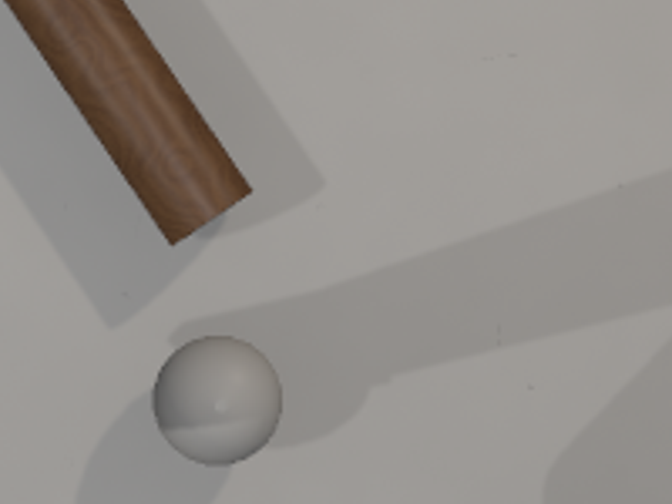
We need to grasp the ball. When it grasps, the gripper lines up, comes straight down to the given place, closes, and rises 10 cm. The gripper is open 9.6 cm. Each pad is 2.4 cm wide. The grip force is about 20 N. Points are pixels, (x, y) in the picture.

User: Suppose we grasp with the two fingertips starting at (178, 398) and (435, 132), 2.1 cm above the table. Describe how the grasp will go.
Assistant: A finger hits the ball on the way in.
